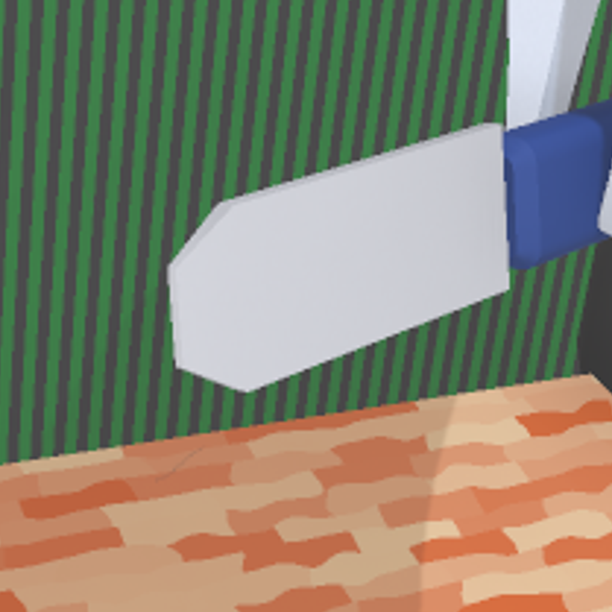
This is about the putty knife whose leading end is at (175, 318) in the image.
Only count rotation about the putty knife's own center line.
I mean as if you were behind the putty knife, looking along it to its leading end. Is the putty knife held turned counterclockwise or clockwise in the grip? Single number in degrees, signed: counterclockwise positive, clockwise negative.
-19

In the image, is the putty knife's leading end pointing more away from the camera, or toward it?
Toward
